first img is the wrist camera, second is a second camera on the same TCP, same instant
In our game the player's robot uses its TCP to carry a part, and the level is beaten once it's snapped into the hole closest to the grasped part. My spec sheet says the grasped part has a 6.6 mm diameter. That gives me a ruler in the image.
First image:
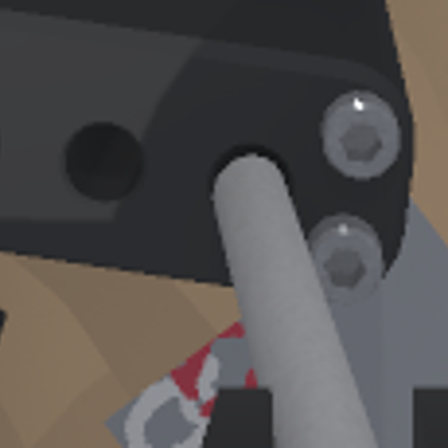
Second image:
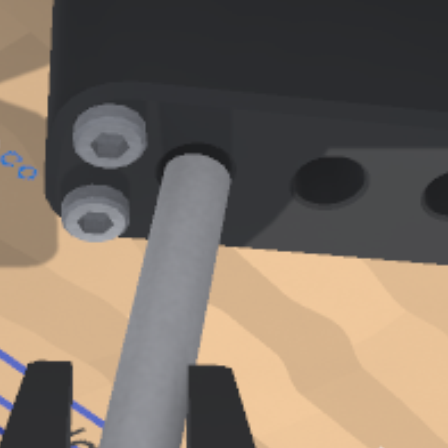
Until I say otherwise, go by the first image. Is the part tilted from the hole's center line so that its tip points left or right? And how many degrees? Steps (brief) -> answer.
Tip at (248, 192)
20 mm back along its center line: (298, 361)
If it were straight, that would be at (243, 365)
The difference has a component of 55.5 px right
At about 13.81 px/mm, that's 55.5 / 13.81 = 4.0 mm
Its back end leans asin(4.0 / 20) = 12° that way, so its tip points left
Final answer: left, 12°
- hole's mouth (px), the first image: (250, 187)
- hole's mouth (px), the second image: (195, 171)
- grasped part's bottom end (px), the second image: (197, 177)
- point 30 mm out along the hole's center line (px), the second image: (212, 440)
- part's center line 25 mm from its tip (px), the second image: (151, 392)
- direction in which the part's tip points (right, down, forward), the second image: [0.20, -0.72, 0.67]
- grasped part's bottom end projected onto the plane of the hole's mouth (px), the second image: (196, 171)
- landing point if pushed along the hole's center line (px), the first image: (249, 187)
